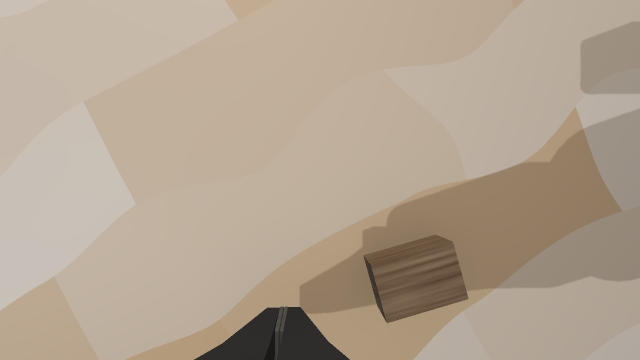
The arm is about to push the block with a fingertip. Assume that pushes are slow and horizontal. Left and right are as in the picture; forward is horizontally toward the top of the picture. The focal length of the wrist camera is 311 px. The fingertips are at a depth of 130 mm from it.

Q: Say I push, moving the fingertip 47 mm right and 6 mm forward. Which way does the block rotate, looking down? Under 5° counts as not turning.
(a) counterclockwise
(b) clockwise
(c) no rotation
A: a
